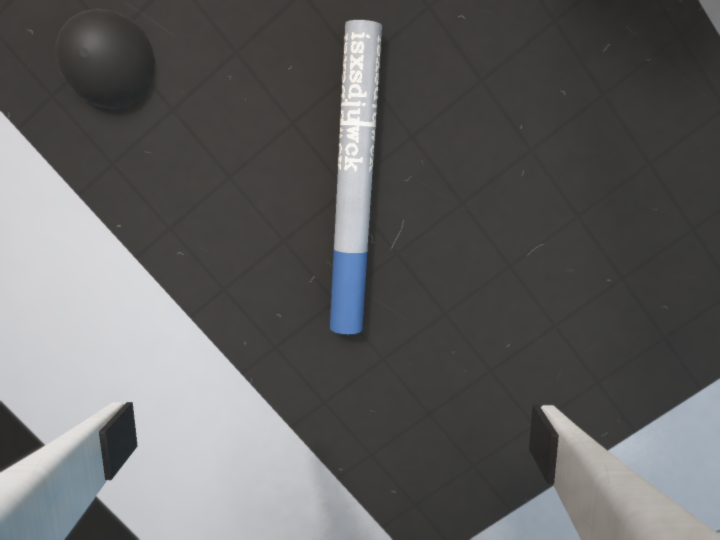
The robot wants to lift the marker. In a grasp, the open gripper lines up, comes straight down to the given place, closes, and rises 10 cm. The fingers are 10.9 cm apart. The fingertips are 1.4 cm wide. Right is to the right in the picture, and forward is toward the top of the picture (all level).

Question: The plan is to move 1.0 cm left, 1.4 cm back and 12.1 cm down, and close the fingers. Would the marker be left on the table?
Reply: No

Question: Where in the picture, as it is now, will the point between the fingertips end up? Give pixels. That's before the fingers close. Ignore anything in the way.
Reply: [328, 326]
